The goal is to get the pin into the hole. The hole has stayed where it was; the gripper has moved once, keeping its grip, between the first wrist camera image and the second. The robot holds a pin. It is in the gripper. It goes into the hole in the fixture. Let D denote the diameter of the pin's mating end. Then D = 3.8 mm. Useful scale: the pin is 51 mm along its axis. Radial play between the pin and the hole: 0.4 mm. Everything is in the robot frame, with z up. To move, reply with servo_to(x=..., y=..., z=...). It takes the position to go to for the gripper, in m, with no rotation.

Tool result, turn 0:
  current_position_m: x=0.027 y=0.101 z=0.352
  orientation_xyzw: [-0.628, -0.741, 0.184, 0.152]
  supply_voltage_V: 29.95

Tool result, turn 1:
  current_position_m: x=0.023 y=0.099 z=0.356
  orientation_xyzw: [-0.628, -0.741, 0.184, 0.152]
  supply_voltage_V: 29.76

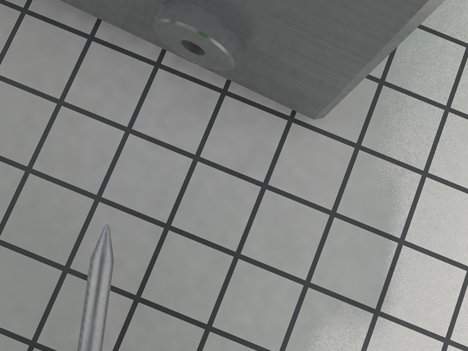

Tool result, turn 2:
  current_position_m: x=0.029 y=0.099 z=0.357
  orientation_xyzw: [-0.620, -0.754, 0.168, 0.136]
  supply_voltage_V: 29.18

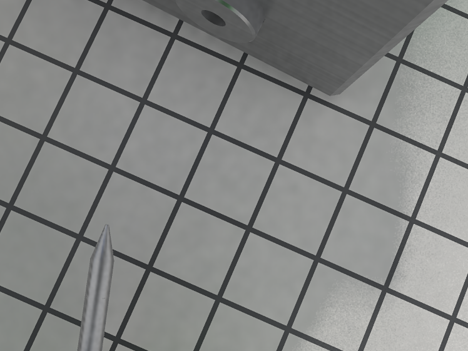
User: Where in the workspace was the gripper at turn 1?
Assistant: x=0.023 y=0.099 z=0.356
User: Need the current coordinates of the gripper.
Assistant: x=0.029 y=0.099 z=0.357
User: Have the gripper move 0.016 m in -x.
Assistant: servo_to(x=0.013, y=0.099, z=0.357)
